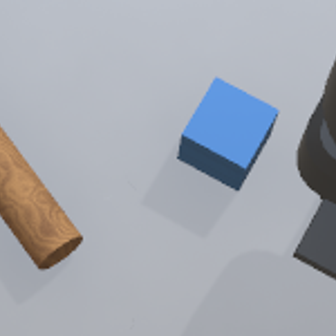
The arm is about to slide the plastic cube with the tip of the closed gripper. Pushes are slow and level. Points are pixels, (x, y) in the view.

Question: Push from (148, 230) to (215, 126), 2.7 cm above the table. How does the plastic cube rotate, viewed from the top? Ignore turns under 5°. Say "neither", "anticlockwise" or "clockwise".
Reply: clockwise
